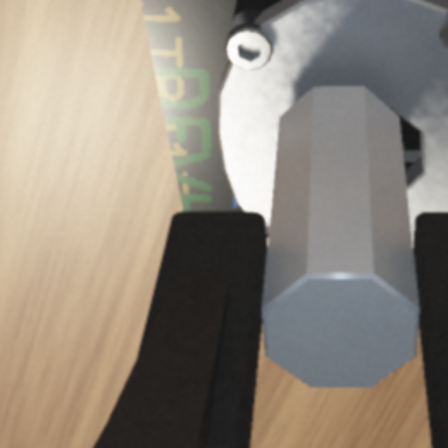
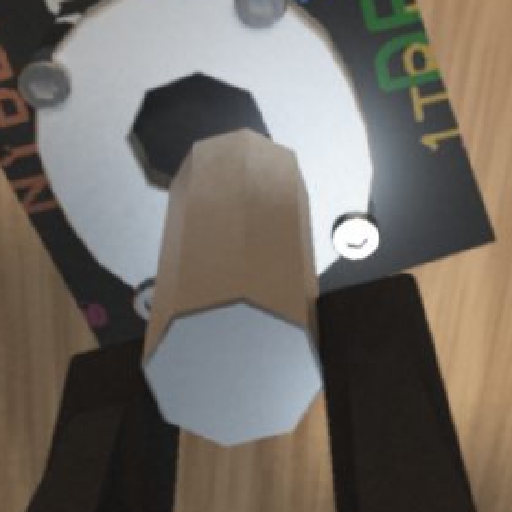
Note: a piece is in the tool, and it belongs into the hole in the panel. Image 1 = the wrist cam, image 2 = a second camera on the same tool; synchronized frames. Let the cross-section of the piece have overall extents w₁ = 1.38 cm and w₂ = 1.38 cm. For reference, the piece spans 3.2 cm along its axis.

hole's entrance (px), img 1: [364, 157]
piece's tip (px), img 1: [339, 135]
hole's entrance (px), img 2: [198, 140]
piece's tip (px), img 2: [240, 189]
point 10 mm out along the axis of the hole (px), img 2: [193, 182]
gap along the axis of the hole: 0.003 m
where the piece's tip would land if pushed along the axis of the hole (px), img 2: [240, 175]
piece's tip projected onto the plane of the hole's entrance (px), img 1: [339, 120]
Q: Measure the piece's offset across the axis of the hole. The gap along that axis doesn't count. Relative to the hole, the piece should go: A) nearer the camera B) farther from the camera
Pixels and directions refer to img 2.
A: A
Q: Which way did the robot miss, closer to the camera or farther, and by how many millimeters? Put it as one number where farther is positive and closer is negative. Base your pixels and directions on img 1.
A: -5 mm
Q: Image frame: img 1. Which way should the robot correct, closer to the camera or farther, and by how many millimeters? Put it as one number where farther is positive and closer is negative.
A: +5 mm
